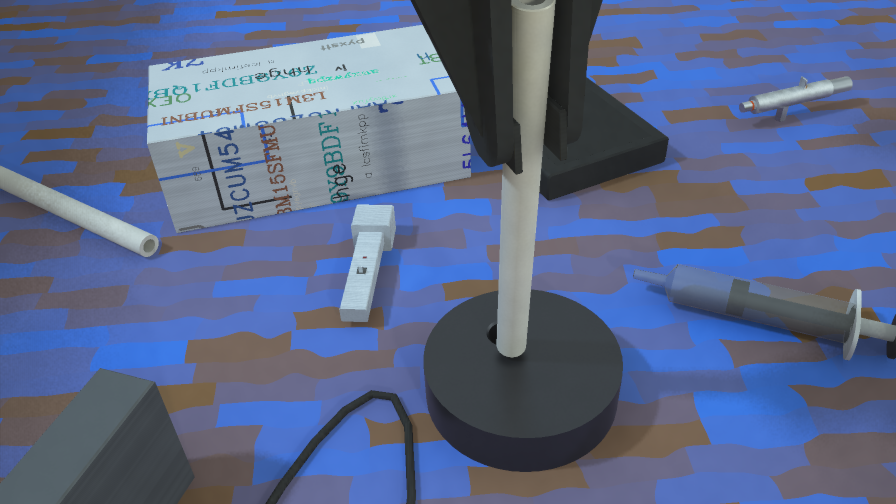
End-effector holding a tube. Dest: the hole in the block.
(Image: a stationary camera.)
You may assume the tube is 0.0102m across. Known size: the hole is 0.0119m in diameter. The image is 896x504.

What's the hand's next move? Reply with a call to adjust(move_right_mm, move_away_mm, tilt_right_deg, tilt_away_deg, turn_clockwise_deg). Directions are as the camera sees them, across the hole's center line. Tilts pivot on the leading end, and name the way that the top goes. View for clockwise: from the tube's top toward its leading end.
adjust(-2.3, 8.7, -1, 10, 0)
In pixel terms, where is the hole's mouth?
(505, 332)
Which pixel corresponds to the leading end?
(511, 344)
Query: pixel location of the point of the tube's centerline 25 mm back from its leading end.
(513, 301)
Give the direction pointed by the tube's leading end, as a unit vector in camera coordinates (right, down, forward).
[0.02, 0.64, 0.76]
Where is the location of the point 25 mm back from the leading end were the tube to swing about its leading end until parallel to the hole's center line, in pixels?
(512, 292)
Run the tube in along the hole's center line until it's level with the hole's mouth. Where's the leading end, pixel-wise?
(511, 350)
